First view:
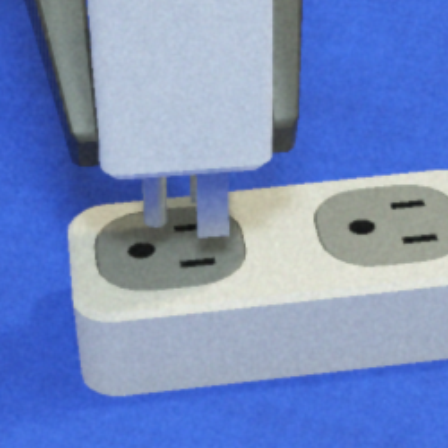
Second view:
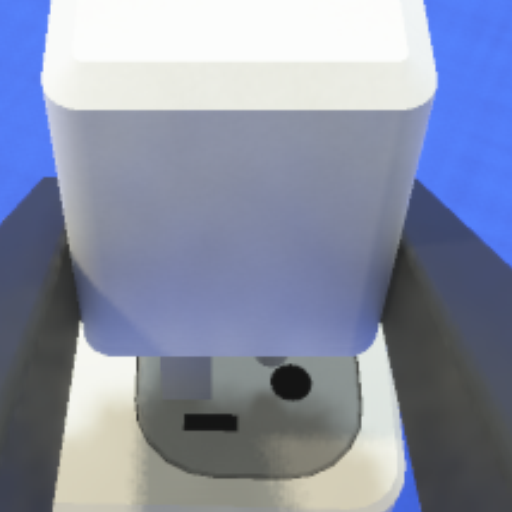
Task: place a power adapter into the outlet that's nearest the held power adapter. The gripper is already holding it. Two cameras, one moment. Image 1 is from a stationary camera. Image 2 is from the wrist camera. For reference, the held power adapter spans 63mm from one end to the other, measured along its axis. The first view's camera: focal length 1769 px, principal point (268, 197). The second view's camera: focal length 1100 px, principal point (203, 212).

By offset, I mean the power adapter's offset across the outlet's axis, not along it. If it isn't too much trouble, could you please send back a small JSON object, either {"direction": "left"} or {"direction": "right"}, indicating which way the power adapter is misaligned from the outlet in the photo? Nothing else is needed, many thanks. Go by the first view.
{"direction": "right"}
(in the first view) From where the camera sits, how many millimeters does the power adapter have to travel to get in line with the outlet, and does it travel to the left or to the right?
3.4 mm, to the left
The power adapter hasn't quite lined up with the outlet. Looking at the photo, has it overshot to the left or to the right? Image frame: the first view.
It has overshot to the right.
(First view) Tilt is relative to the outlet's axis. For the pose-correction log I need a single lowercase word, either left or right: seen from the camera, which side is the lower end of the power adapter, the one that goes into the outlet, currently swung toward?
left
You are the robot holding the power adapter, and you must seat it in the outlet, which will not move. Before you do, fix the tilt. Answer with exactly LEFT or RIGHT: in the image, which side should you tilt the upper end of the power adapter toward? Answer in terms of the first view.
LEFT
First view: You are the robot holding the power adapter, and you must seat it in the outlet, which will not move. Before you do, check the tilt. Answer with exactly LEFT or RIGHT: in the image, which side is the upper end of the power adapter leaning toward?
RIGHT
